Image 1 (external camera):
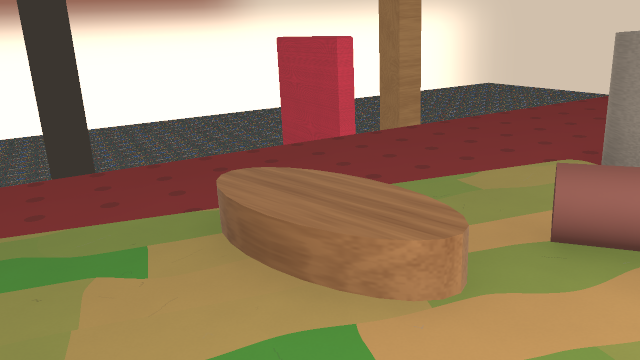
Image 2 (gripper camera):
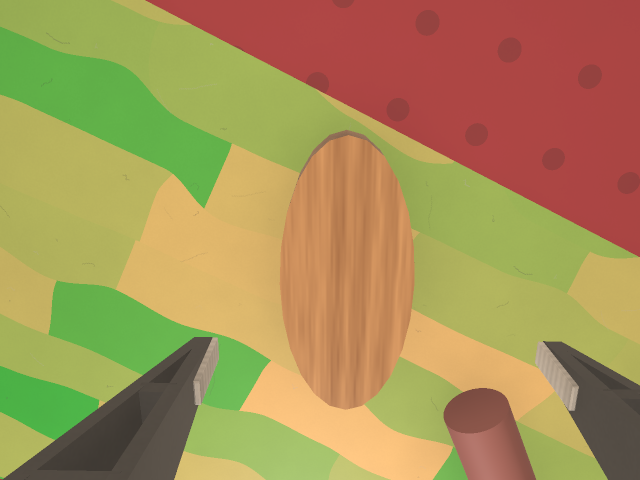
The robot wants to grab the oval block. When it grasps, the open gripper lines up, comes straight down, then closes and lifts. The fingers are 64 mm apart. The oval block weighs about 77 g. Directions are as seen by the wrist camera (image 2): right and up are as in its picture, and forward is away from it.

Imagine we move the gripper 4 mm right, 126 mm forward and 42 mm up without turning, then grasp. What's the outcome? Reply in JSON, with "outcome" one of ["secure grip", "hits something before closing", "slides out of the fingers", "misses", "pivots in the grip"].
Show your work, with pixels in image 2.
Open fingertips: (282, 195) and (426, 196)
Their height above the table: 7 mm
Way in: clear.
The fingers overlap it by 14 mm from their tips.
Width at the pads: 48 mm
Once gripped, the pads press on it about 20° from head-on.
Weight: about 77 g
Center of mass: (346, 275), 36 mm horizontally from the middle of where it's gripped
The pads can hold that.
Answer: {"outcome": "secure grip"}
